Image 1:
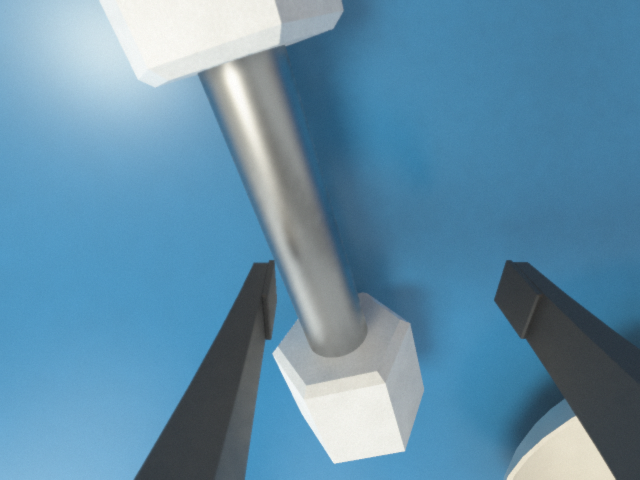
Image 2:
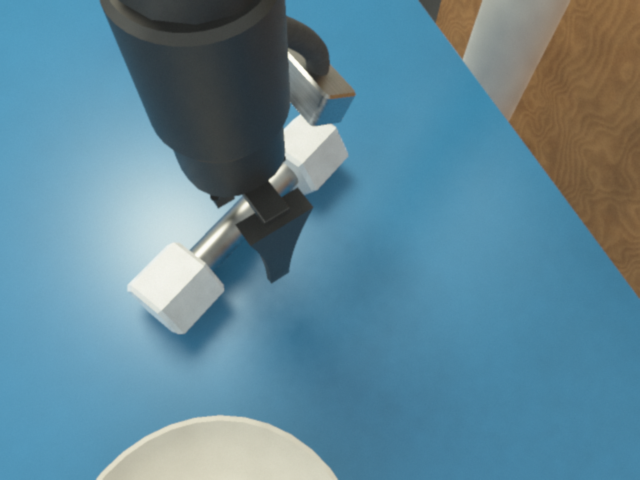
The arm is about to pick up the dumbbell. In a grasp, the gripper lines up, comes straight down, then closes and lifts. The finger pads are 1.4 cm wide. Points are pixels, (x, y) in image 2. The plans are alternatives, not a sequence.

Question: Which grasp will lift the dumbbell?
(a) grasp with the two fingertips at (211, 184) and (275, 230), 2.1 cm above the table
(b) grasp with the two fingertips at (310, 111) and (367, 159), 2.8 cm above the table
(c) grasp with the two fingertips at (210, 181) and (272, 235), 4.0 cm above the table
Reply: (a)

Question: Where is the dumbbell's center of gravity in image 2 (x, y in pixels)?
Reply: (244, 217)
